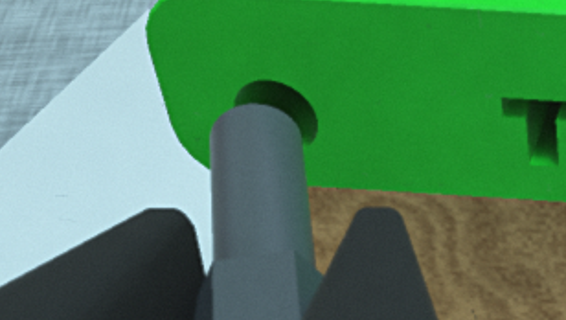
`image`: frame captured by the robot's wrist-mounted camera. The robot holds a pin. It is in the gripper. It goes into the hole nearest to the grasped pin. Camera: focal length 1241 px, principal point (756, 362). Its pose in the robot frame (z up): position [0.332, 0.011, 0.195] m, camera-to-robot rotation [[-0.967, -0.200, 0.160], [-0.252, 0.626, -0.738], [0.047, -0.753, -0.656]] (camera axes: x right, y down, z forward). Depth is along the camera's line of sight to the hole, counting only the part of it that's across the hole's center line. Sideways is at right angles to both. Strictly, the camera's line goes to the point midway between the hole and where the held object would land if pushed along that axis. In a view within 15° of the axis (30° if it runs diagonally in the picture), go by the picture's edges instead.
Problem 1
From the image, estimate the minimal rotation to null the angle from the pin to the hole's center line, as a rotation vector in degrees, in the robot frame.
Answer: [3, 1, -20]
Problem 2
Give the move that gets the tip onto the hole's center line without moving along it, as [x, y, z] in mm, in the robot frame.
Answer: [2.0, 0.4, -3.3]
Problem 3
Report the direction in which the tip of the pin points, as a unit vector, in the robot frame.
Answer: [0.54, -0.84, 0.05]
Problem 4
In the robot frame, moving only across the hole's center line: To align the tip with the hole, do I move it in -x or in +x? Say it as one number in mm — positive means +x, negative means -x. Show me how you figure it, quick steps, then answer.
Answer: Move right ≈ 0.3 mm, along [-0.78, -0.17, -0.60]
Move away from the camera ≈ 3.9 mm, along [0.59, 0.13, -0.80]
x: 0.3 × -0.78 + 3.9 × 0.59 = 2.1 mm
=> 2.1
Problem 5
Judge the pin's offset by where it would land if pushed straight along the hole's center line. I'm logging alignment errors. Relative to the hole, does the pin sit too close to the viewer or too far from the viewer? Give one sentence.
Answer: It sits too close to the viewer.
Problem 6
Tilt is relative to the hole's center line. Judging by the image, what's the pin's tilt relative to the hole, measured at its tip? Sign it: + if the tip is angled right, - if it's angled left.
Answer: -18°
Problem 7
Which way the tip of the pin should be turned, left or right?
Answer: It should be turned to the right.
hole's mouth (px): (276, 117)
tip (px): (256, 141)
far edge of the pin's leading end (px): (238, 173)
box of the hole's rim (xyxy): [234, 79, 318, 152]
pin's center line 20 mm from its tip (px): (263, 246)
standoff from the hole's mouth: 11.1 mm
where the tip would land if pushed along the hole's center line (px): (287, 94)
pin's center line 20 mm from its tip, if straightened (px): (190, 241)
